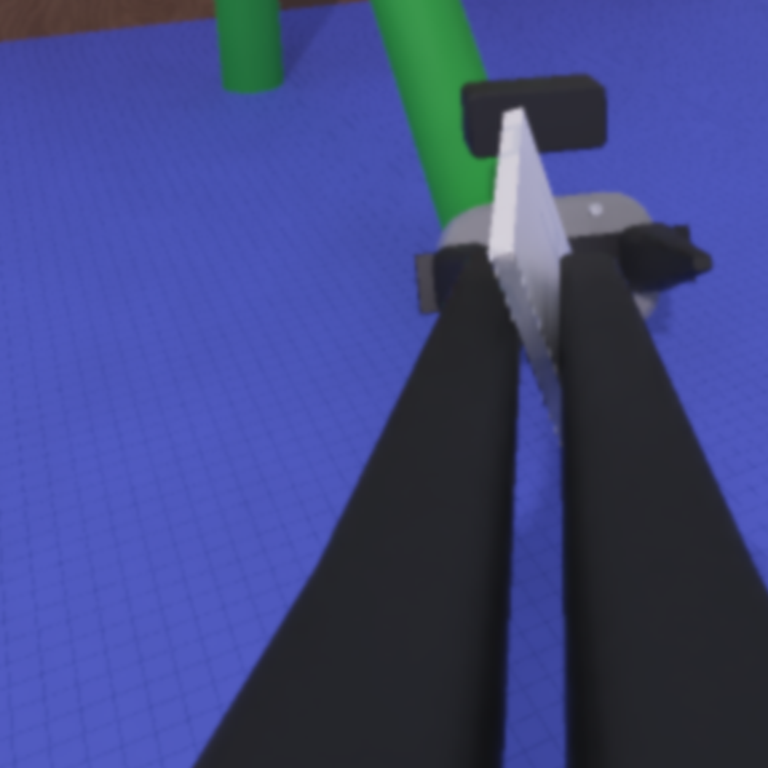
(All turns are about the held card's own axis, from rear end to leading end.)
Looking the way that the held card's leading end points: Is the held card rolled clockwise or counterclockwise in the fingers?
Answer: Counterclockwise
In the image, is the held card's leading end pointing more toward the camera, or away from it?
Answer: Away
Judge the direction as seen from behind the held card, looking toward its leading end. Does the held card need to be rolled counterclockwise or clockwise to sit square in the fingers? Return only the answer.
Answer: Clockwise
